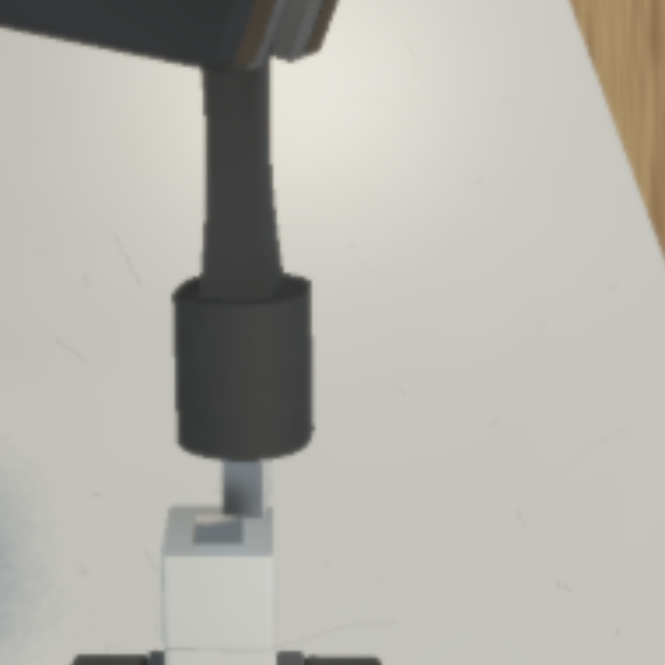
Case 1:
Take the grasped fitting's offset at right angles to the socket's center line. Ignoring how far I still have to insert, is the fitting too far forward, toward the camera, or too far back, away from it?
It's too far back.

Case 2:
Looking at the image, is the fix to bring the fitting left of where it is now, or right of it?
The fix is to bring it left.
